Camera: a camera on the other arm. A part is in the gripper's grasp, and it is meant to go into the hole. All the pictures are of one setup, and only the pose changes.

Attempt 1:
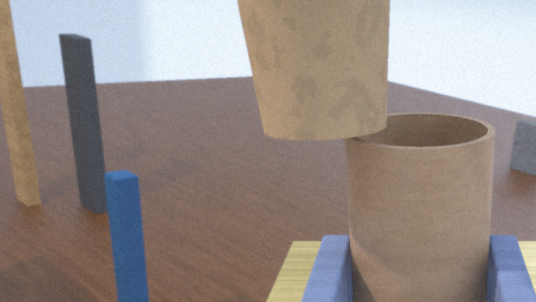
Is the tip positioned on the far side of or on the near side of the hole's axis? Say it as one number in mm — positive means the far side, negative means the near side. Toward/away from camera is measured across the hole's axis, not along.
-2.5

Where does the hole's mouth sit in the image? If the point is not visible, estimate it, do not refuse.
(419, 128)

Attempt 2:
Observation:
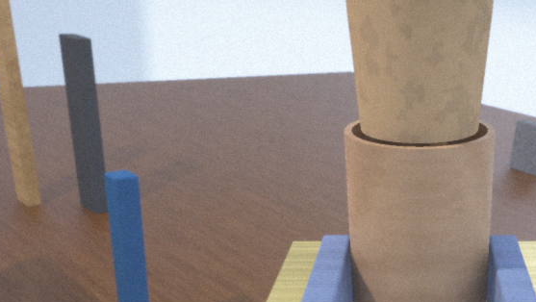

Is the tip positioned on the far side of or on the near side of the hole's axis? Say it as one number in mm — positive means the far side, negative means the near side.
0.0

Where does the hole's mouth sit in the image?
(419, 128)

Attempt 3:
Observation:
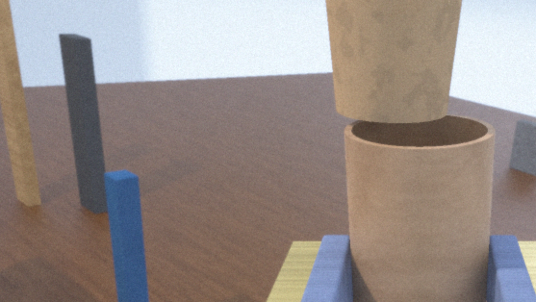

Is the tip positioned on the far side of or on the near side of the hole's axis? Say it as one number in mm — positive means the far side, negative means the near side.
8.7

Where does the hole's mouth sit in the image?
(419, 128)

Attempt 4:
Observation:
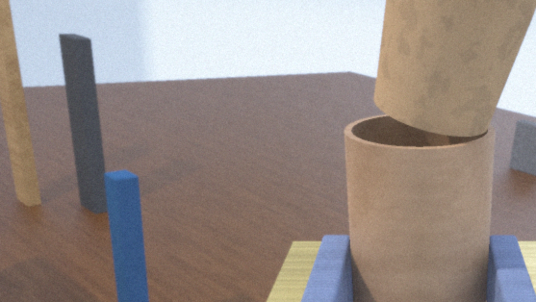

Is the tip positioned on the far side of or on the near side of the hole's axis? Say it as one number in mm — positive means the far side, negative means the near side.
0.9

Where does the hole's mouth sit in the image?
(419, 128)

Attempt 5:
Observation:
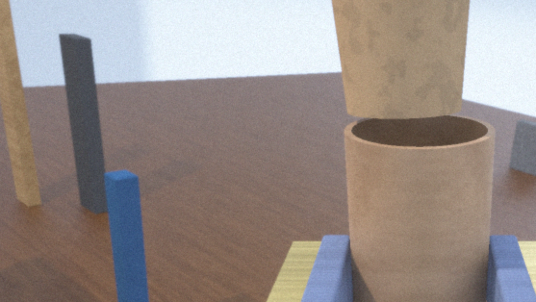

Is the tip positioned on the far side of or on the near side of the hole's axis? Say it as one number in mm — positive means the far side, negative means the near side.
4.9

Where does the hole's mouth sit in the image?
(419, 128)

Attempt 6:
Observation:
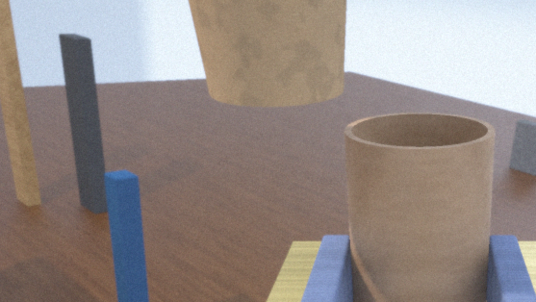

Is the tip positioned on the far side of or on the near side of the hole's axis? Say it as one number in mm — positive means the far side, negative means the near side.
-6.8

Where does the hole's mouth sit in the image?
(419, 128)

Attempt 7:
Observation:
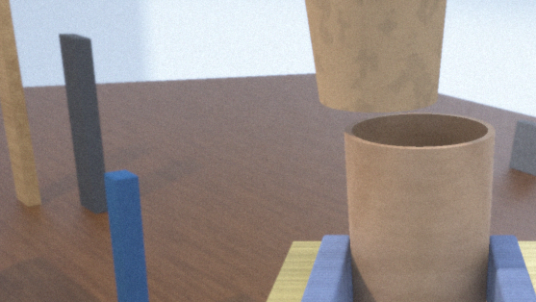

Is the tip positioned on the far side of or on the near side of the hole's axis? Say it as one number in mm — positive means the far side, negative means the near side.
2.5

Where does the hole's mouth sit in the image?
(419, 128)
